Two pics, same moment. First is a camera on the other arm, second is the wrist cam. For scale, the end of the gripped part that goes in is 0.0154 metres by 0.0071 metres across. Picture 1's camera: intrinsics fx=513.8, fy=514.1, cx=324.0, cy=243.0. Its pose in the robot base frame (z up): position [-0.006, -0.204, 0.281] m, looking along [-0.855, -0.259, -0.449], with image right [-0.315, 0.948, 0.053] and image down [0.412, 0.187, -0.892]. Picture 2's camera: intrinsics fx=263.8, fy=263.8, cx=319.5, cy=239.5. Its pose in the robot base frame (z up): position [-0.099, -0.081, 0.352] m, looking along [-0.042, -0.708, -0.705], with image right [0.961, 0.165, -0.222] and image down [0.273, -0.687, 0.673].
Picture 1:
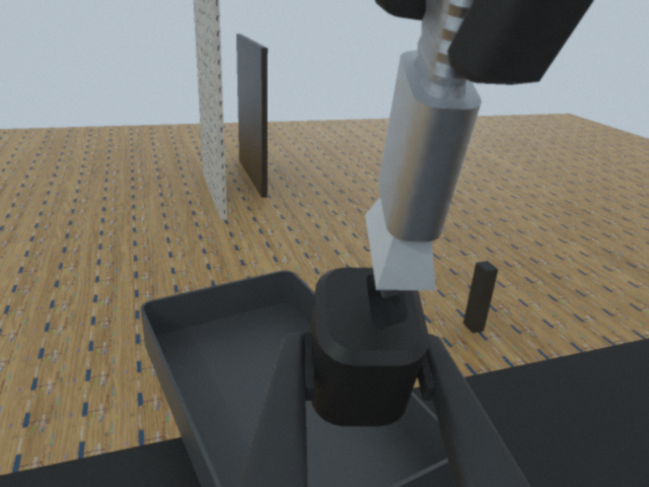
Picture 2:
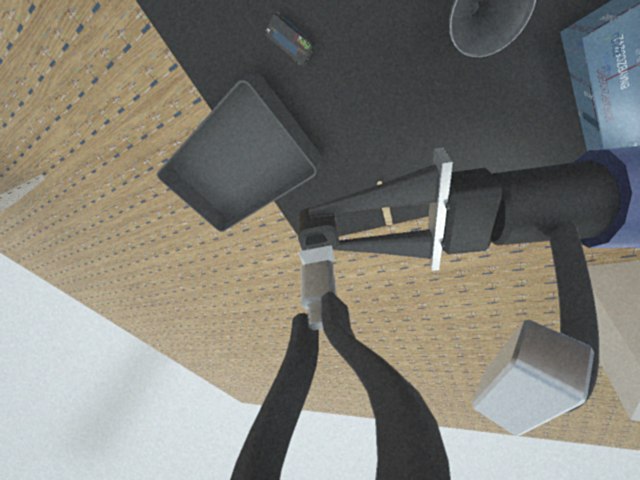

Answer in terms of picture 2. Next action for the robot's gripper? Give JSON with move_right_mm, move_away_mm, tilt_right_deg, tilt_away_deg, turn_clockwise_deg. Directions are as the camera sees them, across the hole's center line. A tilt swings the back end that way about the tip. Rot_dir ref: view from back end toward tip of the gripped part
{"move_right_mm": 0.1, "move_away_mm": -0.2, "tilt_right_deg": 0, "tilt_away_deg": 0, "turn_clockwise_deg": 0}
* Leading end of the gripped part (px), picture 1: (392, 274)
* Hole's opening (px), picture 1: (387, 300)
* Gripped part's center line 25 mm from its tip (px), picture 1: (413, 185)
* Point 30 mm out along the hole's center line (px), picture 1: (410, 203)
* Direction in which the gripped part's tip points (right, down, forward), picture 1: [-0.07, 0.73, 0.68]
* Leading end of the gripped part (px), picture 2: (316, 247)
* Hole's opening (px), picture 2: (315, 239)
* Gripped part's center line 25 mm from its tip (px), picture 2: (317, 273)
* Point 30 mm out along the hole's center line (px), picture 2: (317, 268)
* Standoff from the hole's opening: 9.1 mm
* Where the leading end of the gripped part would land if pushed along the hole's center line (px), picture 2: (315, 239)
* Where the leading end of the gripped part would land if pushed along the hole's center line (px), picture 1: (386, 300)
